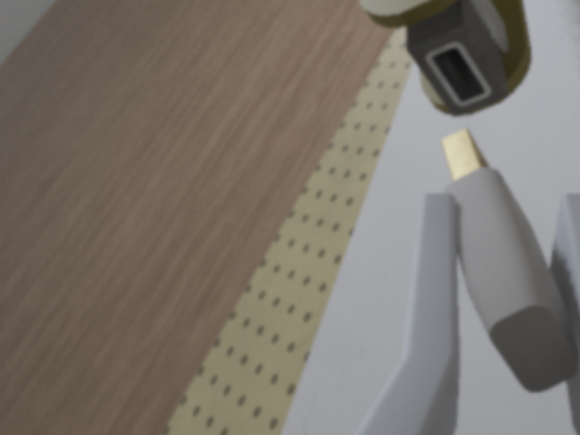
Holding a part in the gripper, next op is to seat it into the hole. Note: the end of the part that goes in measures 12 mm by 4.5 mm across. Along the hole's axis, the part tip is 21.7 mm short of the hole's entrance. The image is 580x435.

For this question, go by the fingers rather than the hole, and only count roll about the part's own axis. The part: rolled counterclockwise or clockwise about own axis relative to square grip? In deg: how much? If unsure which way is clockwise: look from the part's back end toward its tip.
counterclockwise, 26°
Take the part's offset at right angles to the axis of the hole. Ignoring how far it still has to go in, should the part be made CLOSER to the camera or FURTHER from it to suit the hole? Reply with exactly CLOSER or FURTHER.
FURTHER
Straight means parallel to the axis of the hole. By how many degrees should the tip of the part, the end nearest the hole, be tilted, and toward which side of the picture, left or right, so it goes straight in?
8° to the right
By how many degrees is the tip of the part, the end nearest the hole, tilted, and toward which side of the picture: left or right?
8° to the left
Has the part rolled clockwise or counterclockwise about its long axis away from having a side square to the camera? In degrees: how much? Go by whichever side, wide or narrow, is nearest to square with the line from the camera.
counterclockwise, 9°
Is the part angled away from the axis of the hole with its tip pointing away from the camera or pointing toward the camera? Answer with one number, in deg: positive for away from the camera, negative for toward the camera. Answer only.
+10
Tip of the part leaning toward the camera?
No
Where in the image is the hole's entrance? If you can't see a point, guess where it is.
(459, 75)
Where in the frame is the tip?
(469, 160)
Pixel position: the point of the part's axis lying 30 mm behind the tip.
(523, 314)
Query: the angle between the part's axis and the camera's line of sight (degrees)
39°
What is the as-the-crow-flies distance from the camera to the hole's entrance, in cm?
13.5 cm
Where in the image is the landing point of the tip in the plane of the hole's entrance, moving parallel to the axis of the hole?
(458, 68)
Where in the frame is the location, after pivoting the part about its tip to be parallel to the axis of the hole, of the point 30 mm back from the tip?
(492, 347)
